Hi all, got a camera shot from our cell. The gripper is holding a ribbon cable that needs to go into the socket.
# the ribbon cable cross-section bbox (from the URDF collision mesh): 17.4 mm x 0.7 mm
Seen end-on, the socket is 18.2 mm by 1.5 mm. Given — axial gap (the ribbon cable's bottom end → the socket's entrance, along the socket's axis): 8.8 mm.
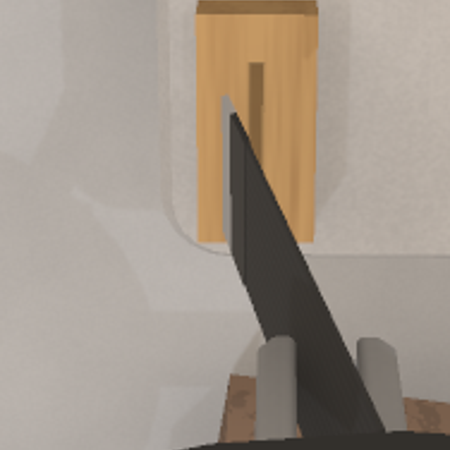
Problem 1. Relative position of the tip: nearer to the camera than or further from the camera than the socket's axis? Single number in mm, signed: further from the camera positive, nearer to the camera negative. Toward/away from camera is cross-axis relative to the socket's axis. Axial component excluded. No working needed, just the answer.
-1.1
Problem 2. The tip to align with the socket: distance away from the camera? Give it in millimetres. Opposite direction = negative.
+1.1
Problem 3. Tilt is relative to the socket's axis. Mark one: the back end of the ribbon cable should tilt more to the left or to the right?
left
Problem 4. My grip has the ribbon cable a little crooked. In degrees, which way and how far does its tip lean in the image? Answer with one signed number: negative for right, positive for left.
16°
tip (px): (225, 163)
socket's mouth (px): (256, 132)
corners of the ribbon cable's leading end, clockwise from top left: (221, 95), (228, 94), (228, 229), (222, 230)
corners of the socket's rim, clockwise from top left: (250, 64), (262, 64), (262, 197), (250, 197)
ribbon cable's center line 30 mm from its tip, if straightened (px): (209, 355)
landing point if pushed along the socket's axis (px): (228, 122)
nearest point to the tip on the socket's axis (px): (254, 173)
